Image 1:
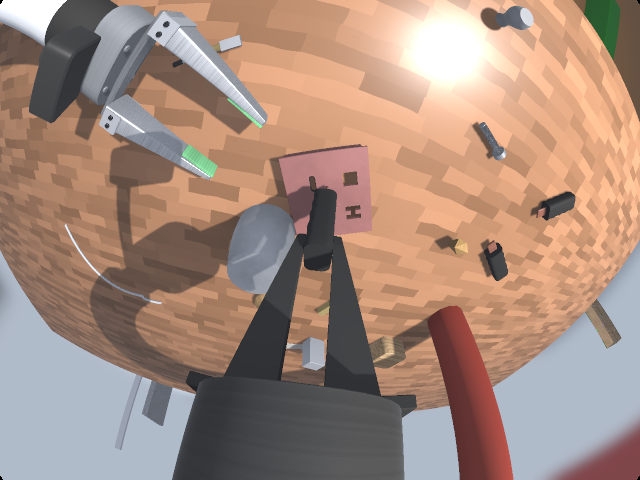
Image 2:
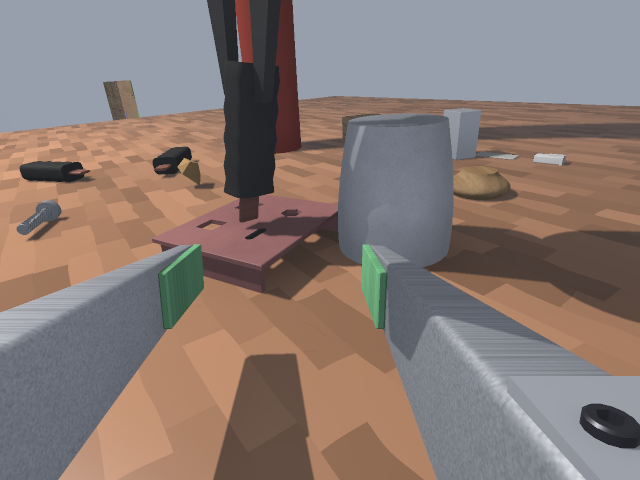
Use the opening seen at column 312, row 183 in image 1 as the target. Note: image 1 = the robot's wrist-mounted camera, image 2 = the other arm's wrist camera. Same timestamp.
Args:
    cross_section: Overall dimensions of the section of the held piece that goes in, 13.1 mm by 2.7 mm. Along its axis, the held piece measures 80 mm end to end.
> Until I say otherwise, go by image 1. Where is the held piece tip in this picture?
(326, 191)

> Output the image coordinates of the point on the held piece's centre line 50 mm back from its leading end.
(321, 228)

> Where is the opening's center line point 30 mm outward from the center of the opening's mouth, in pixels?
(312, 199)

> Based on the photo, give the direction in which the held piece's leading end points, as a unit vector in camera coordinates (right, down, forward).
[0.09, -0.67, 0.73]

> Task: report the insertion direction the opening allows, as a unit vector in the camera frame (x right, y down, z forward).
[-0.02, -0.60, 0.80]

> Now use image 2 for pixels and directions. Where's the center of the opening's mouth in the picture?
(256, 233)

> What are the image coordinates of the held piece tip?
(248, 219)

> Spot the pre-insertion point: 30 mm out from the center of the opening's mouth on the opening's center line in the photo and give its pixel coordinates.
(248, 179)

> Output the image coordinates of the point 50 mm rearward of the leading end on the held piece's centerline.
(251, 128)

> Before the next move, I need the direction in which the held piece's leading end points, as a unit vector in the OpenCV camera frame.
[-0.09, 0.91, 0.41]

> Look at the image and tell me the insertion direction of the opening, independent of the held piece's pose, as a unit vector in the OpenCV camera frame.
[0.06, 0.91, 0.42]

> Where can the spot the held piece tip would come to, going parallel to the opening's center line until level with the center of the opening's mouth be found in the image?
(249, 225)

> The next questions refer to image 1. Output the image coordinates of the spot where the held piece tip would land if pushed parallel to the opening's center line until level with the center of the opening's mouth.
(326, 190)

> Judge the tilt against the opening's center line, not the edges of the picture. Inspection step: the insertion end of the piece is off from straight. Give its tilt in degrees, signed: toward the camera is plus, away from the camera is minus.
6°

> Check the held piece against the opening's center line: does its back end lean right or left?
left

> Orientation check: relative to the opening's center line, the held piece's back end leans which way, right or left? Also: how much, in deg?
left, 6°

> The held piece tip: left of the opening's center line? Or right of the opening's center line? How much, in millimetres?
right, 12 mm

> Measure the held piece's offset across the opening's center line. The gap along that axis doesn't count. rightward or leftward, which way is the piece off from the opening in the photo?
rightward

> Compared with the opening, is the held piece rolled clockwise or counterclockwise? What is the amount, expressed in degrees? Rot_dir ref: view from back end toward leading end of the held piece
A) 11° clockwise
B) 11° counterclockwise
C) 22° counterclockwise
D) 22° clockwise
A

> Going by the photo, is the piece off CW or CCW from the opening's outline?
It's off 11° CW.

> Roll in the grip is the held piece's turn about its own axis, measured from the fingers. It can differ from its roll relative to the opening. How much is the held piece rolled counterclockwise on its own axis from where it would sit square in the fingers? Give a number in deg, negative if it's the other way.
0

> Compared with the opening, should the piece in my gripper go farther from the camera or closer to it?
It should go closer to the camera.
